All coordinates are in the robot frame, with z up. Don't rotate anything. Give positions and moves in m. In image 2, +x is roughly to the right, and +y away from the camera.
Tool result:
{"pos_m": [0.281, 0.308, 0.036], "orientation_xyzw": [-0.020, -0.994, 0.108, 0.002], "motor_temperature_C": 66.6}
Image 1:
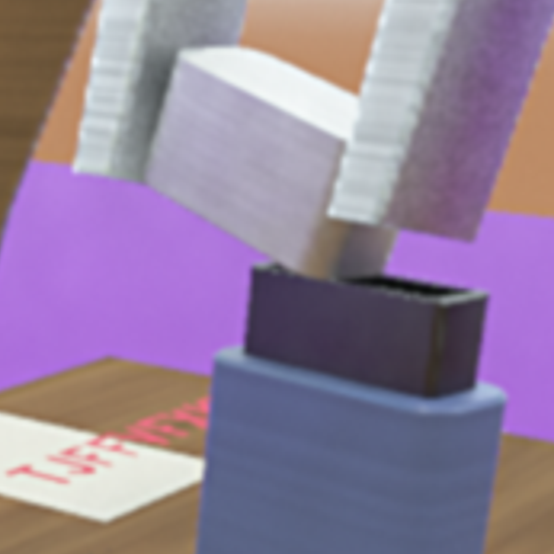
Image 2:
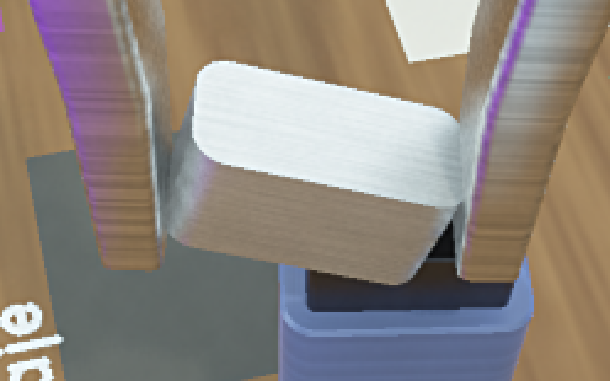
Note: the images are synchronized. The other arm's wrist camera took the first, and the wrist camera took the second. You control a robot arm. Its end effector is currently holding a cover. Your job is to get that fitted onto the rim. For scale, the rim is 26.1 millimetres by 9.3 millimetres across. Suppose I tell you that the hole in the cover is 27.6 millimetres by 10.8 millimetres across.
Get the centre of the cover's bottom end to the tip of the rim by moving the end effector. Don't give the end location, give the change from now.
[0.015, 0.001, -0.004]
